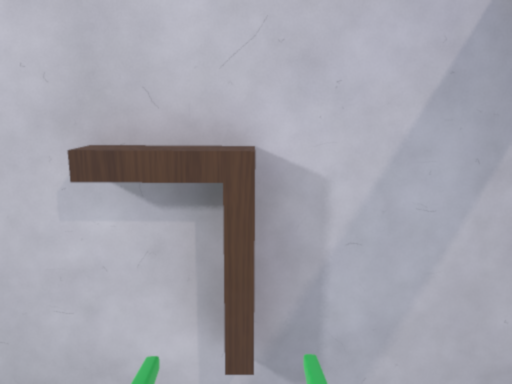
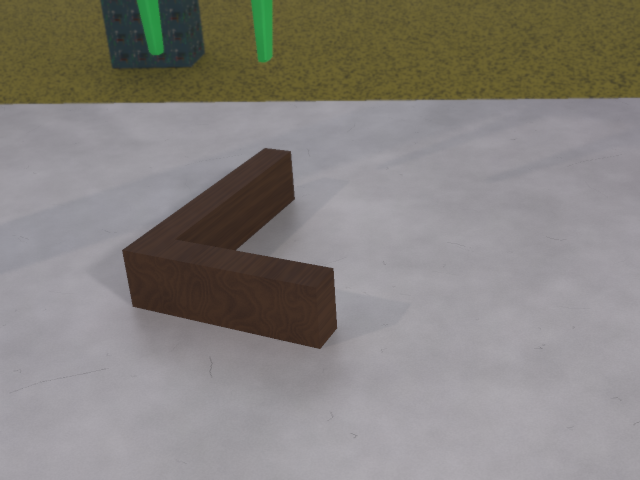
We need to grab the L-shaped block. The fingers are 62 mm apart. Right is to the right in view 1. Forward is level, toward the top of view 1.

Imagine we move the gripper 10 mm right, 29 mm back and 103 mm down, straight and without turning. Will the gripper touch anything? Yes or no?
No
